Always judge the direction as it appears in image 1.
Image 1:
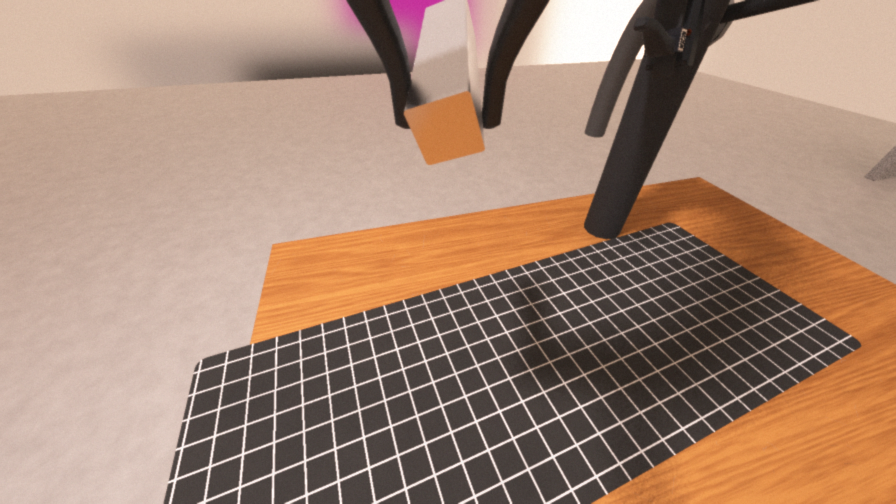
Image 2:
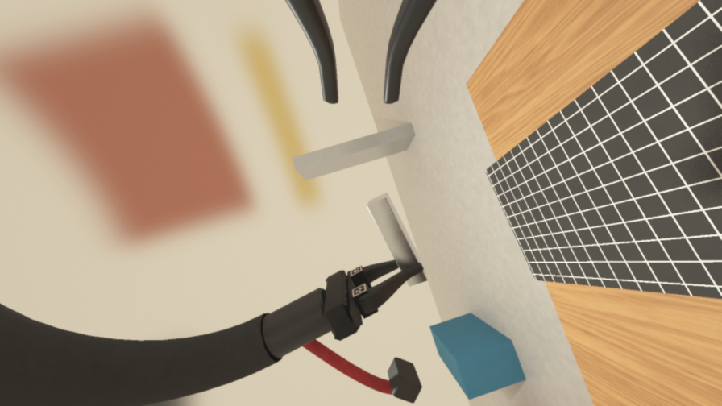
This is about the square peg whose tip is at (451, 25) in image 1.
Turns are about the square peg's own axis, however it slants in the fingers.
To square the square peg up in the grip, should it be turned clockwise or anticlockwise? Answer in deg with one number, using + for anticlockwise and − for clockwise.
-18.0
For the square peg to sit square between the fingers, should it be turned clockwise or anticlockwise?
clockwise
